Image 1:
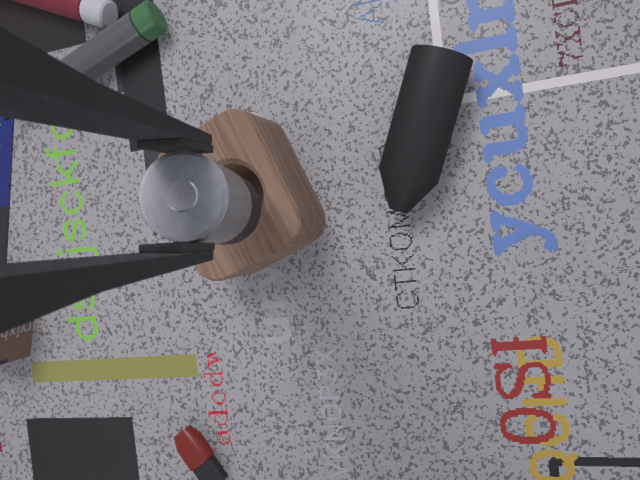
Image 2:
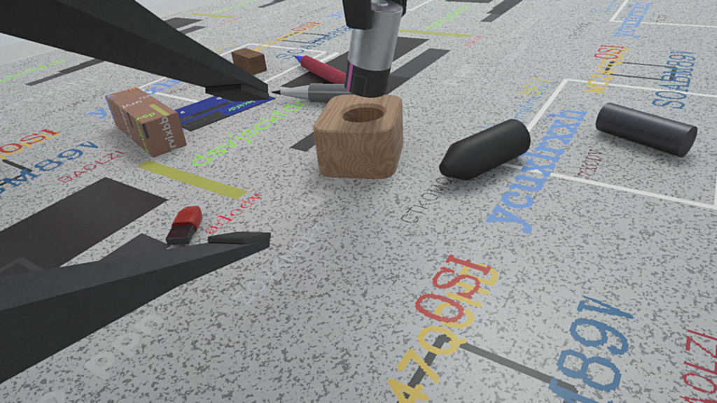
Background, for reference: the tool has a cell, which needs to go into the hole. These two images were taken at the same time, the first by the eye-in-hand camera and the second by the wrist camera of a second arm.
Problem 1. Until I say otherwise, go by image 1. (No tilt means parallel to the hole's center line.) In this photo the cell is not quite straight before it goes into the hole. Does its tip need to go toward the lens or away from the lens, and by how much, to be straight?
Toward the lens, 13°

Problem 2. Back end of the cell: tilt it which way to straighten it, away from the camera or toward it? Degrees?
Away from the camera, 13°

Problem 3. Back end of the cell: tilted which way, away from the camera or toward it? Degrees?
Toward the camera, 13°

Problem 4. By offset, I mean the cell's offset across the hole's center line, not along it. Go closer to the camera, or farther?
Farther.

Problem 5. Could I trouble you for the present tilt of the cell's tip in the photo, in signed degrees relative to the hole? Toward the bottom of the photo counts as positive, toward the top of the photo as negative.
+5°

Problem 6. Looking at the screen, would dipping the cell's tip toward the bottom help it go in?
No

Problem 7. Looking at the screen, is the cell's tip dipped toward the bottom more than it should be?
Yes

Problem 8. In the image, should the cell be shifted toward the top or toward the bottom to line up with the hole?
Toward the top
